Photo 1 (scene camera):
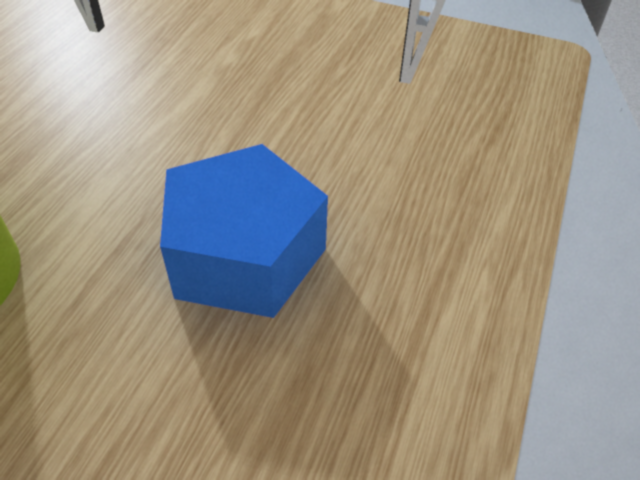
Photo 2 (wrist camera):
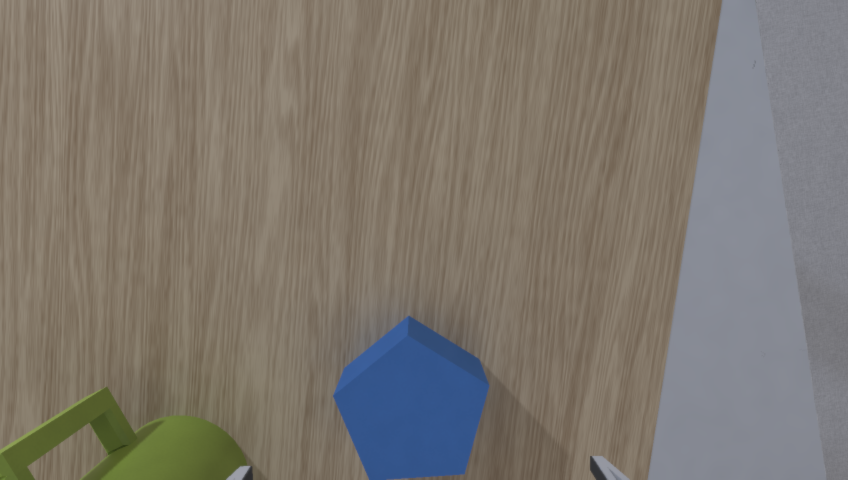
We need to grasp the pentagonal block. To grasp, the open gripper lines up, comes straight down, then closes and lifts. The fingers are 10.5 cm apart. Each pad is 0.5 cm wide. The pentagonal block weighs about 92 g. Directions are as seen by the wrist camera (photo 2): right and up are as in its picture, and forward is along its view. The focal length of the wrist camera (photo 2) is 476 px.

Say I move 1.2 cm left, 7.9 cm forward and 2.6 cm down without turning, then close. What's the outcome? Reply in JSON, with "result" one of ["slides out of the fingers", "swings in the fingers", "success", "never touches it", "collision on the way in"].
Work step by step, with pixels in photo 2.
Open fingertips: (288, 446) and (507, 439)
Their height above the table: 1.7 cm
Way in: clear.
The fingers overlap it by 1.6 cm from their tips.
Width at the pads: 4.7 cm
Once gripped, the pads press on it about 20° from head-on.
Weight: about 92 g
Center of mass: (413, 398), 2.2 cm horizontally from the middle of where it's gripped
The pads can hold that.
Answer: {"result": "success"}
